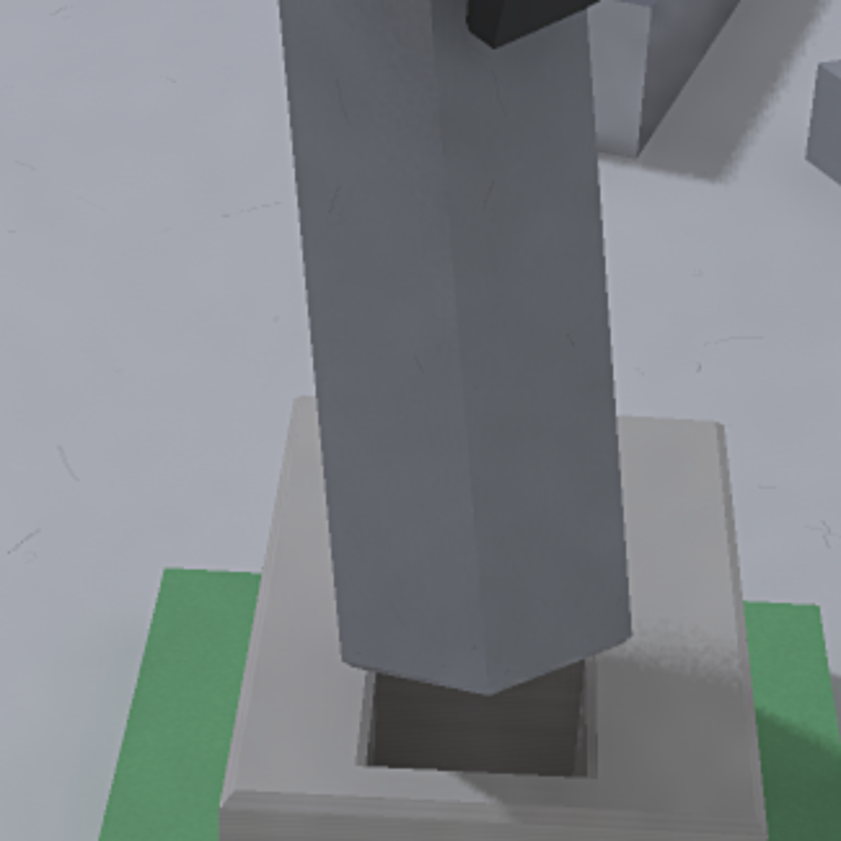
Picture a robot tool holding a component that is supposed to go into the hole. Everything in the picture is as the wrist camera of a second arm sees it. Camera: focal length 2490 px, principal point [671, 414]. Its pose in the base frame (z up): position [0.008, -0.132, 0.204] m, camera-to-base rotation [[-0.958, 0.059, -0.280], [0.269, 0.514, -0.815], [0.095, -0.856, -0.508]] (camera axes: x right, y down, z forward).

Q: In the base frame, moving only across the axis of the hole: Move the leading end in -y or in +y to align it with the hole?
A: -y
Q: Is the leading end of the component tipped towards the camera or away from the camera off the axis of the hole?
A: Towards
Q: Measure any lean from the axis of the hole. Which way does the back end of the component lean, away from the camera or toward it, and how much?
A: Away from the camera, 20 degrees.
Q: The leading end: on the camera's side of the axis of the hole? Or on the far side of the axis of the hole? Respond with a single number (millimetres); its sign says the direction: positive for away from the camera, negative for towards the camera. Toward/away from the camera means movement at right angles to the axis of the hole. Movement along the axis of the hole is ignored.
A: -1.8
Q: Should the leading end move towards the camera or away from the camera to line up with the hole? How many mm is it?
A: 1.8 mm away
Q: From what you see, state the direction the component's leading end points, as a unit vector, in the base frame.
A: [-0.06, 0.37, -0.93]
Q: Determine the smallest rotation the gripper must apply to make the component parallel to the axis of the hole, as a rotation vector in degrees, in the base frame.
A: [-22, -3, 0]
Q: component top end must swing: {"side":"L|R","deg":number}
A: {"side":"R","deg":9}
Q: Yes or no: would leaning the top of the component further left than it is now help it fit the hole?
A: no
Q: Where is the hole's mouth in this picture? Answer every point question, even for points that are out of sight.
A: [480, 698]
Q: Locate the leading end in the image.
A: [488, 655]
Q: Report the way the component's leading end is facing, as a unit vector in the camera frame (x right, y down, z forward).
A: [0.07, 0.98, 0.19]
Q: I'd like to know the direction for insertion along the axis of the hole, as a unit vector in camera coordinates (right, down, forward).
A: [-0.10, 0.86, 0.51]
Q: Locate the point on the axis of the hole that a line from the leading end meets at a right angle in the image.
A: [484, 644]
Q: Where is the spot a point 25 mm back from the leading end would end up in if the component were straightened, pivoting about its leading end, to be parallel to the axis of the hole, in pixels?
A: [503, 441]
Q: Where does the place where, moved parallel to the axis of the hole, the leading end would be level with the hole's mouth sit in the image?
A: [484, 709]
